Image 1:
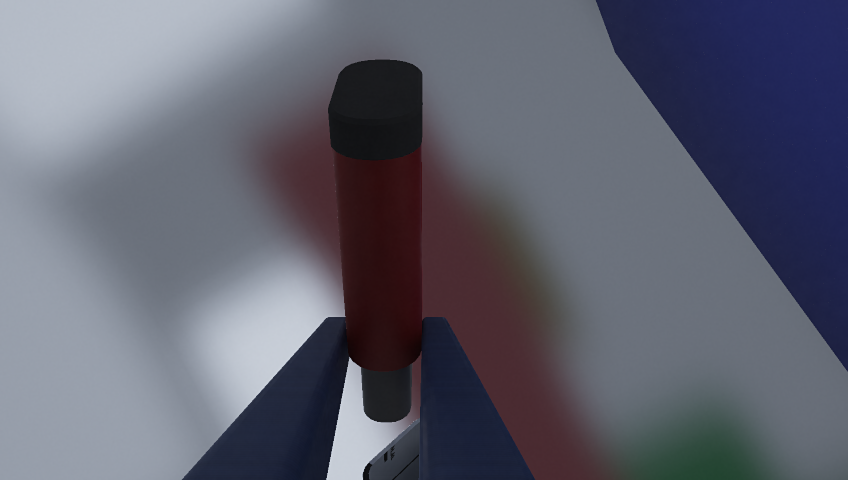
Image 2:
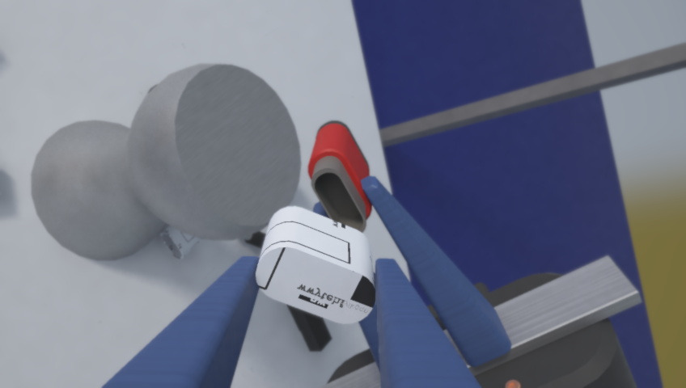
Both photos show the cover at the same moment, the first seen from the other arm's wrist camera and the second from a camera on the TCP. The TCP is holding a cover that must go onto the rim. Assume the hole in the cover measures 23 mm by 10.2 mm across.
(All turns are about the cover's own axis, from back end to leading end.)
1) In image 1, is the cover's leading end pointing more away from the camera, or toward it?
Toward

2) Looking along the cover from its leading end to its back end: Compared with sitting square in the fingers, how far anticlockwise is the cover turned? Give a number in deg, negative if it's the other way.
23
